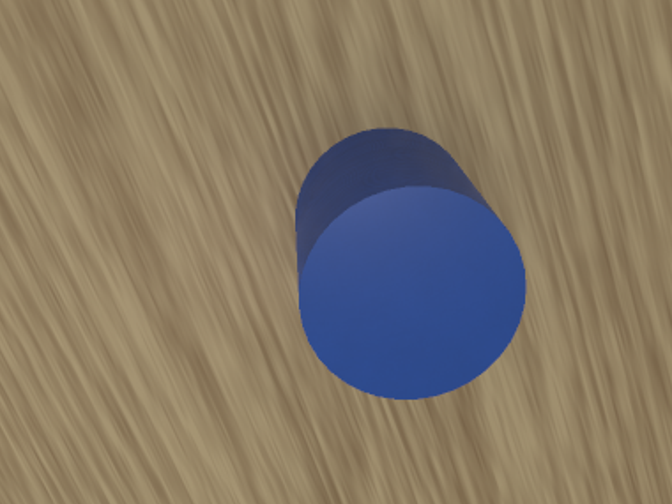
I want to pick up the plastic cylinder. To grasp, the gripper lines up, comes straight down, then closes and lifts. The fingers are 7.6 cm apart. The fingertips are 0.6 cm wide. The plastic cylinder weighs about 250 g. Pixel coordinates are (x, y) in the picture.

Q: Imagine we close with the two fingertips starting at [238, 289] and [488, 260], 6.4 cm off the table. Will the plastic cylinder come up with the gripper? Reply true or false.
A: false
